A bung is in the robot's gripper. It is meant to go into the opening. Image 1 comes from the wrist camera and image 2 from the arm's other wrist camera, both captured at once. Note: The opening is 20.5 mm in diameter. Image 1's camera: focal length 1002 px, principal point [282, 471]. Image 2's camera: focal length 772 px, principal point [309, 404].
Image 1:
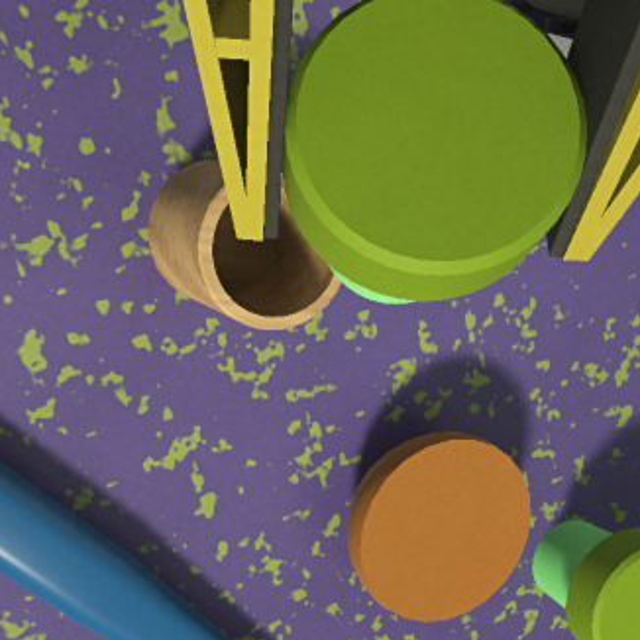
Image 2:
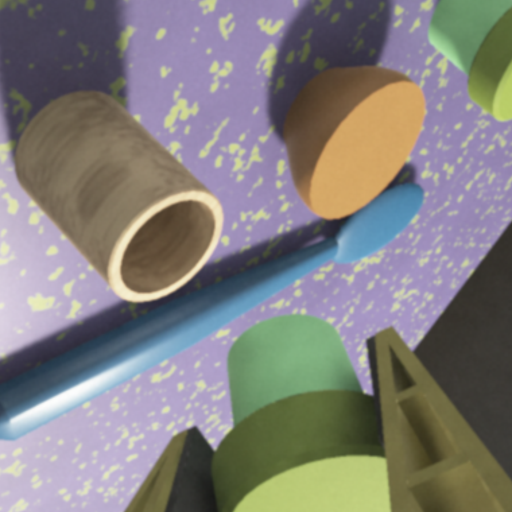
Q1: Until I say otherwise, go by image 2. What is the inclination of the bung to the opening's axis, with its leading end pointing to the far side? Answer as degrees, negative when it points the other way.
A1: 22

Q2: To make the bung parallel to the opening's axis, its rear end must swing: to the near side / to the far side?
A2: far side

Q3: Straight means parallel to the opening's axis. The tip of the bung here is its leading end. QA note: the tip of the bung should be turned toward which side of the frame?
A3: Left

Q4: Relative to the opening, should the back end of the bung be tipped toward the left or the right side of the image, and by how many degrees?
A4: Toward the right side, 22 degrees

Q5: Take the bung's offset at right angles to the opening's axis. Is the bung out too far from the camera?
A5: No

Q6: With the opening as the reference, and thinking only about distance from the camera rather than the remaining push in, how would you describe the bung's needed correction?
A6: Further from the camera
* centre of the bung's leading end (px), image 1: [394, 229]
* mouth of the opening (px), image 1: [277, 249]
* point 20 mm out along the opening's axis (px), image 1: [332, 263]
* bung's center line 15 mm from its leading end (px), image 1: [414, 180]
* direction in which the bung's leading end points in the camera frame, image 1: [-0.03, 0.10, 0.99]
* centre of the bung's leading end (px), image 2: [285, 356]
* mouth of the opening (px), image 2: [169, 248]
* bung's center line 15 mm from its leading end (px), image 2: [304, 432]
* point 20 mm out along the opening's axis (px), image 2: [240, 321]
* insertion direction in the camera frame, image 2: [-0.65, -0.68, 0.32]
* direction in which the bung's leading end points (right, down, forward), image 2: [-0.21, -0.77, 0.60]
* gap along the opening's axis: 33 mm
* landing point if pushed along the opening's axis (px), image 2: [161, 228]
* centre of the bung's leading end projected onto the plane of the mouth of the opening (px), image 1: [292, 211]
